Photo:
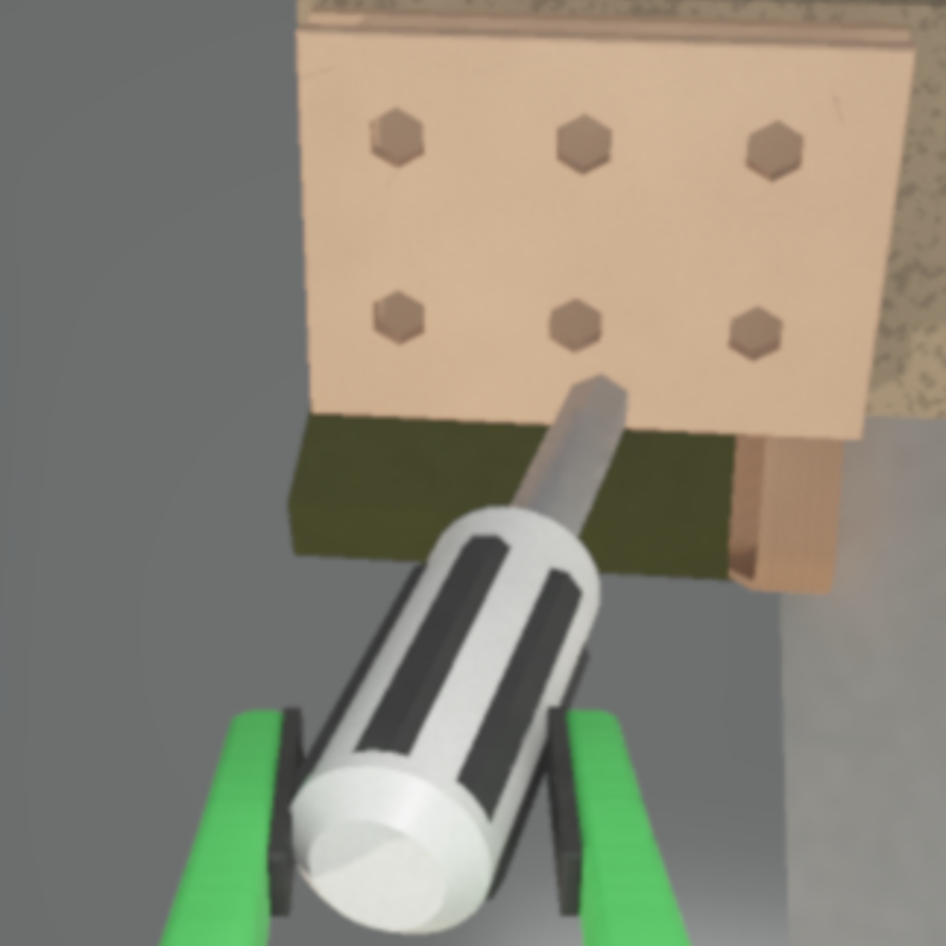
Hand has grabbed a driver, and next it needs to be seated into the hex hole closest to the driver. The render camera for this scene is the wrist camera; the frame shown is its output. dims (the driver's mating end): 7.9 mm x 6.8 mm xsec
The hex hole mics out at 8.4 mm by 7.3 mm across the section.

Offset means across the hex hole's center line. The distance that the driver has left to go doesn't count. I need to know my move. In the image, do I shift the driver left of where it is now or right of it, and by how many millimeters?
Left of it, 4 mm
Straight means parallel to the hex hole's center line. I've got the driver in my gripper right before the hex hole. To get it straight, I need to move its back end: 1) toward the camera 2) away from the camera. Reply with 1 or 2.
1
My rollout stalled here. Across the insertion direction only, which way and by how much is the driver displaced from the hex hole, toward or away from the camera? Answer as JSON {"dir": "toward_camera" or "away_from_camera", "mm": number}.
{"dir": "toward_camera", "mm": 6}
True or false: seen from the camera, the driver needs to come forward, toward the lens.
False
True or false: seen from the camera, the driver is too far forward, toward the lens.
True
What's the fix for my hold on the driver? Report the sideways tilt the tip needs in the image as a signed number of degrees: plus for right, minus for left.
-10°
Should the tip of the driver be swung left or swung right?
It should be swung left.
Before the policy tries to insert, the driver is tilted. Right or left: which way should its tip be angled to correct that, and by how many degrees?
Left, 10 degrees
